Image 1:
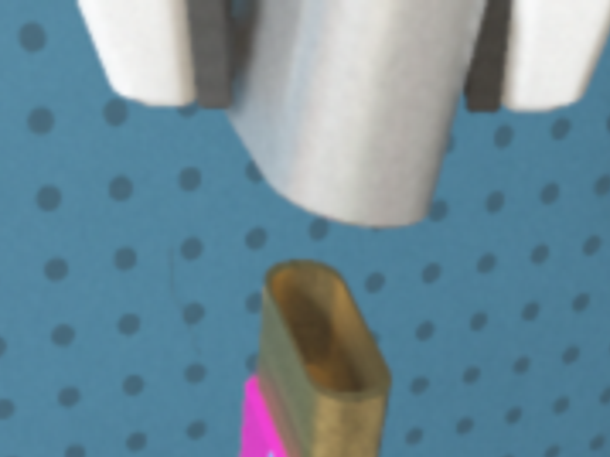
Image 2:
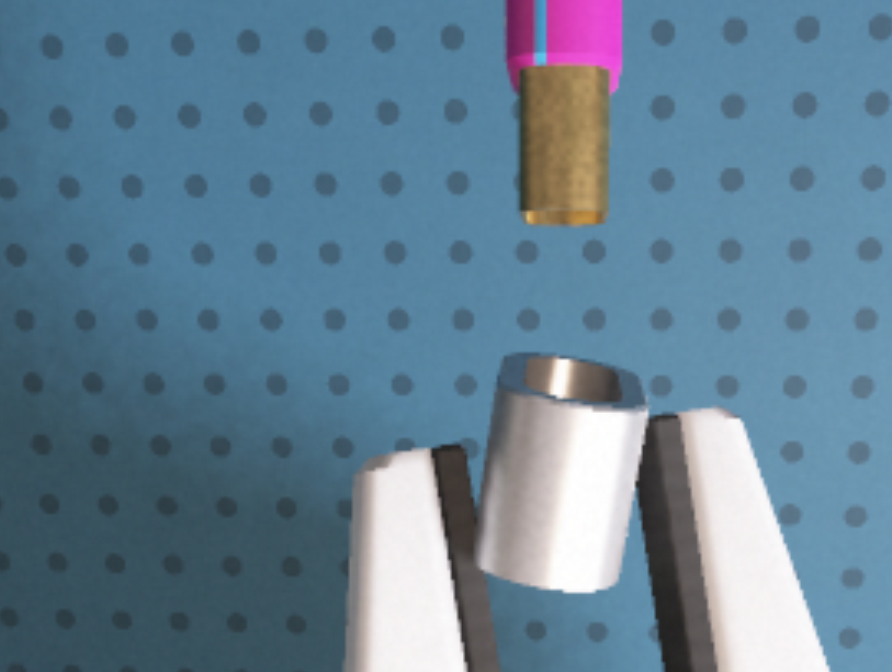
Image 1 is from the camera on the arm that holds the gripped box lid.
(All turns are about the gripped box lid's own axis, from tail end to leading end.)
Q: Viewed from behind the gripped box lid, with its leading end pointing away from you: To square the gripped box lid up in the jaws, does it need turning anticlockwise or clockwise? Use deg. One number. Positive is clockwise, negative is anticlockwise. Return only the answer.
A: +19
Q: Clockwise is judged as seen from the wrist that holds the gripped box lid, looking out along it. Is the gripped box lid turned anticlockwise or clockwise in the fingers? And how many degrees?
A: 19 degrees anticlockwise
